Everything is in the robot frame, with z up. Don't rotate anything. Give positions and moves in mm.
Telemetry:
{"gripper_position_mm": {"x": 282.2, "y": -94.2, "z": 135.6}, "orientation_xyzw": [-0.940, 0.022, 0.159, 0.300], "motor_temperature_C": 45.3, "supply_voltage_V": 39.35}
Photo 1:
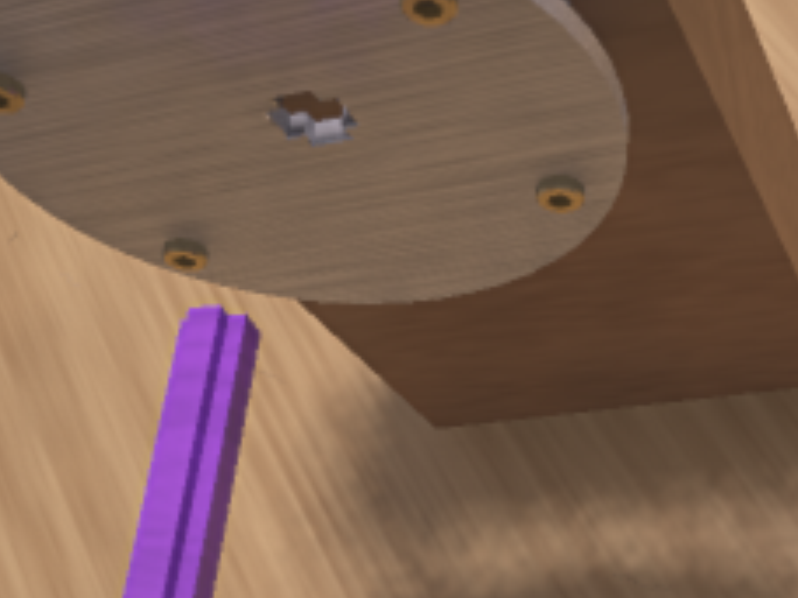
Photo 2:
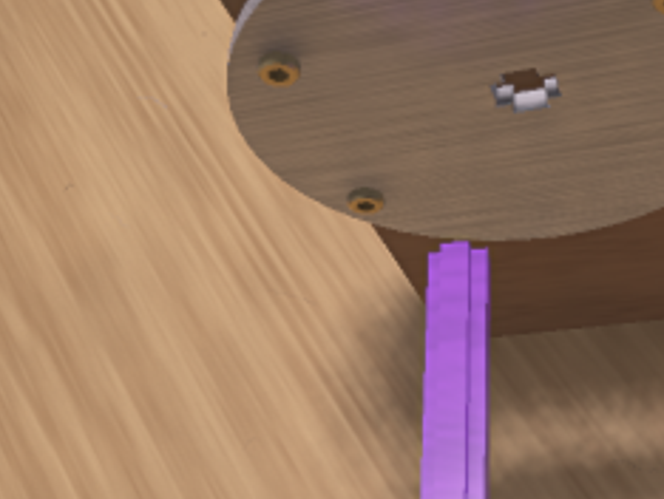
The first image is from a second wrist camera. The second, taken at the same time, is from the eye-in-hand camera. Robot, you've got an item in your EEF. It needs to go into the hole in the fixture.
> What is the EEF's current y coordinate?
-94.2 mm
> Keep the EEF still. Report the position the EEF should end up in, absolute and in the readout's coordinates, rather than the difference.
{"x": 282.2, "y": -94.2, "z": 135.6}
